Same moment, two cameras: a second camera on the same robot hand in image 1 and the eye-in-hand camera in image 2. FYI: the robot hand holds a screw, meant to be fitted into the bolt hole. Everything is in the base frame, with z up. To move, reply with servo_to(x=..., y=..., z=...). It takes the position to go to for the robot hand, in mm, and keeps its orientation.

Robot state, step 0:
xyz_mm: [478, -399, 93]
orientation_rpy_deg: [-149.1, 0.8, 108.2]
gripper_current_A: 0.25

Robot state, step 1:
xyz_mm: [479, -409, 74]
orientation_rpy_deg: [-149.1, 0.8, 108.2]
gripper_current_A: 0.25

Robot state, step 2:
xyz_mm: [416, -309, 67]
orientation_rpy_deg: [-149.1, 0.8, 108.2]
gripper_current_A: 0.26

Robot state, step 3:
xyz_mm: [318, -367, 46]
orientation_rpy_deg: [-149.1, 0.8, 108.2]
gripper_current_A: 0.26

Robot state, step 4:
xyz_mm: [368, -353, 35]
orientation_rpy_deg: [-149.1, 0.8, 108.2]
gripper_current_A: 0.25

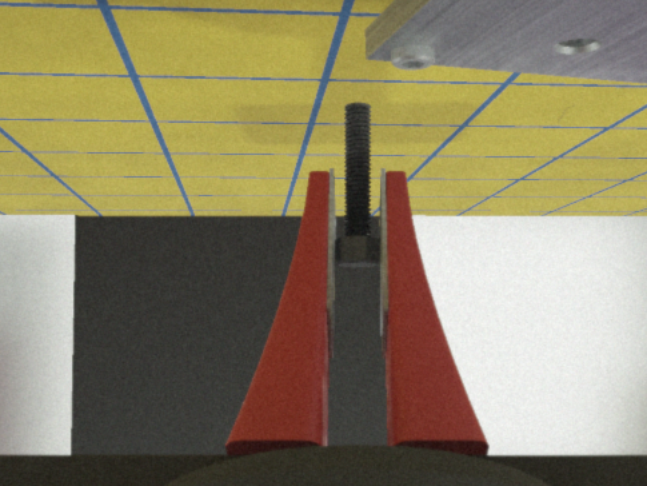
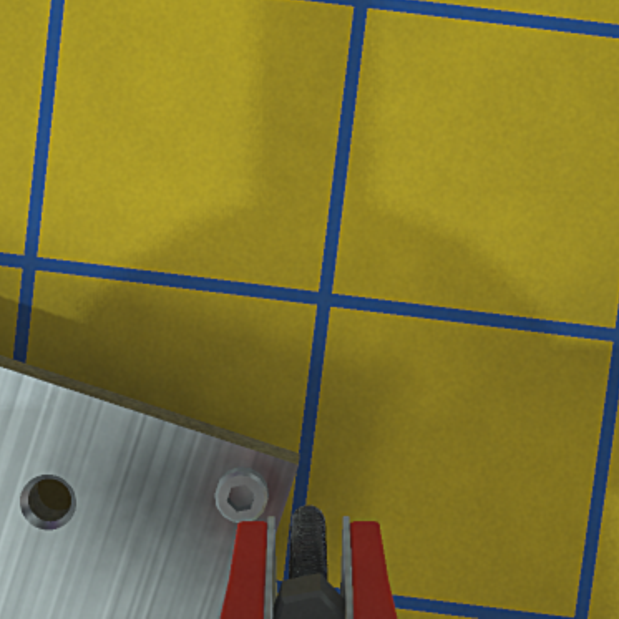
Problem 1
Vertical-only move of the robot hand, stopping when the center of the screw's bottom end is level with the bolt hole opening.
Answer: servo_to(x=368, y=-353, z=27)

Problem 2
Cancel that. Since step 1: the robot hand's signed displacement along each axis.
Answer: [-111, 56, -39]

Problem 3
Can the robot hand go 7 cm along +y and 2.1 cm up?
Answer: servo_to(x=368, y=-283, z=56)
